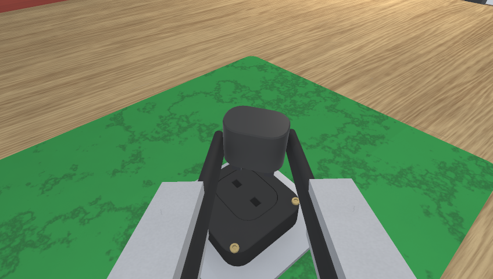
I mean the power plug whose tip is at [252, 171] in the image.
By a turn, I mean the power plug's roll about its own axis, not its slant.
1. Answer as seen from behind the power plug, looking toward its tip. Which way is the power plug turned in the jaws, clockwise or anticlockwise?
clockwise
